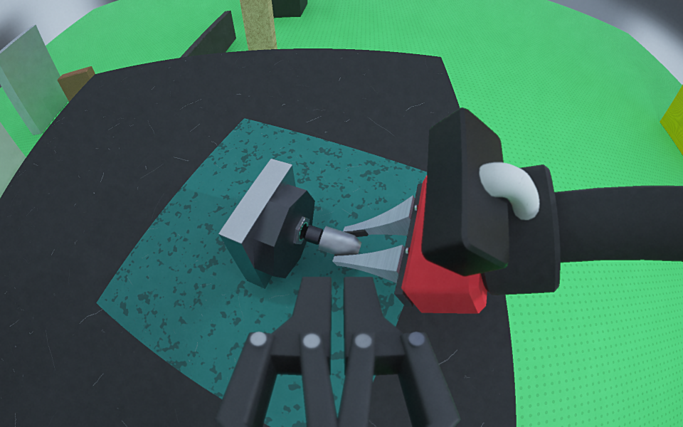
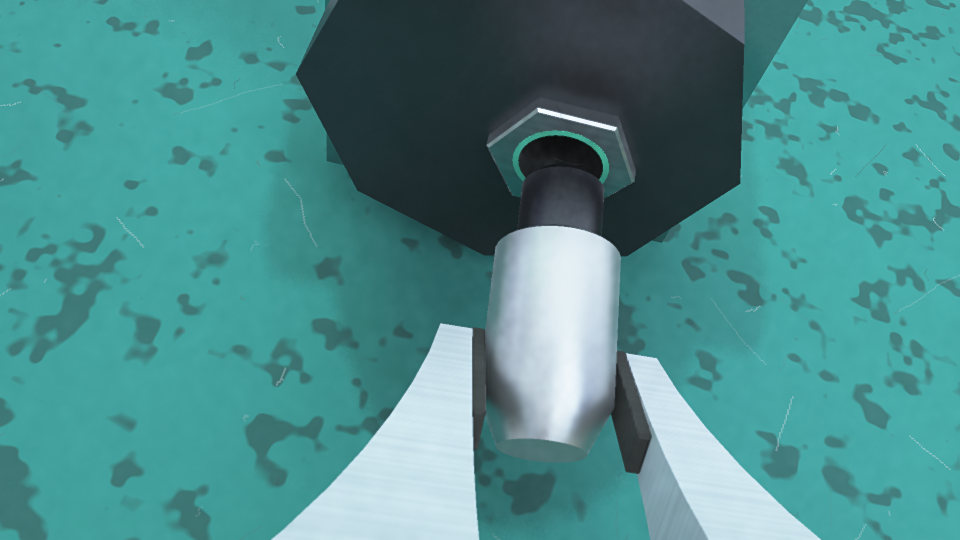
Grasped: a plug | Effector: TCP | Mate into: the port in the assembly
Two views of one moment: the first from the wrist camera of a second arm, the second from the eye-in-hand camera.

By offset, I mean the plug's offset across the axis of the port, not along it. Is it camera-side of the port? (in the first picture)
No.
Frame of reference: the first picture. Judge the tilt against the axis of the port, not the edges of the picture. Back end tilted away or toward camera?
away
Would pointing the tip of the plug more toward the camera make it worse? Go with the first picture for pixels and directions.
Yes
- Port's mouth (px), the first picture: [303, 231]
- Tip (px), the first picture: [305, 232]
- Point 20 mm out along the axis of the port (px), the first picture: [327, 239]
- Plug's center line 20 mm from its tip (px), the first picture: [329, 240]
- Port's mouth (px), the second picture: [560, 165]
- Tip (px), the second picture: [563, 179]
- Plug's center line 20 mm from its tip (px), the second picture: [554, 293]
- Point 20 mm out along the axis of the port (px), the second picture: [542, 268]
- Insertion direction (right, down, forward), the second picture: [0.18, -0.81, 0.56]
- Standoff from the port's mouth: 0.8 mm
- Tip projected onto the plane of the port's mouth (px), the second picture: [564, 175]
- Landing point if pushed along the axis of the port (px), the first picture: [304, 231]
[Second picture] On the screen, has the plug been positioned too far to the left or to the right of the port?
It has been positioned too far to the right.
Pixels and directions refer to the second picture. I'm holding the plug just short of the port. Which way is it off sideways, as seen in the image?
Right.
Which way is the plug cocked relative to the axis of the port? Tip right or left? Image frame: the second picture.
Left
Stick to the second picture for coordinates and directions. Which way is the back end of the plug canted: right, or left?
It's canted right.
